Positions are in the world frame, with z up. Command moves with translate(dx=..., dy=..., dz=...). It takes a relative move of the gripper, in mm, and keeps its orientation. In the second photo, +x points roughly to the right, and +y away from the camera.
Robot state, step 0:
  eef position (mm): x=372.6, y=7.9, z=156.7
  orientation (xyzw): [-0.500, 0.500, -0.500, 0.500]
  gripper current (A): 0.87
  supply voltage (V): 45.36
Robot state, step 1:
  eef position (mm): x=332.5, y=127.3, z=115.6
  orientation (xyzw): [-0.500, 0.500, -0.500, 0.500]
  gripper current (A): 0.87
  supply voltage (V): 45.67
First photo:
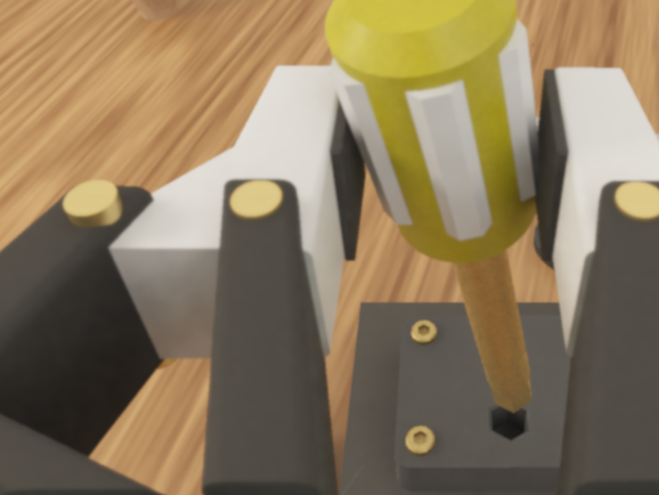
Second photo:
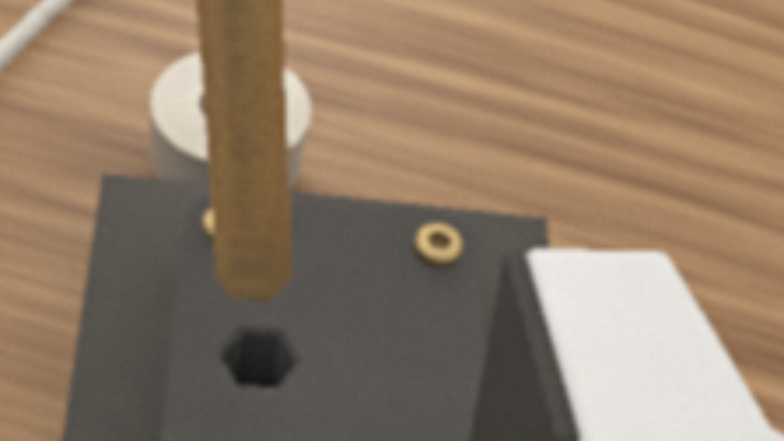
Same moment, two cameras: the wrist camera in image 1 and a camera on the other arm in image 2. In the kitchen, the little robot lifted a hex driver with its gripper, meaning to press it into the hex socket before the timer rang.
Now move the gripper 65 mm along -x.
translate(dx=-65.0, dy=0.0, dz=0.0)
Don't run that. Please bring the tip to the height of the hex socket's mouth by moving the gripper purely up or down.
translate(dx=0.0, dy=0.0, dz=-14.2)
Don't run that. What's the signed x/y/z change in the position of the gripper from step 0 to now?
x=-40.1, y=119.4, z=-41.1
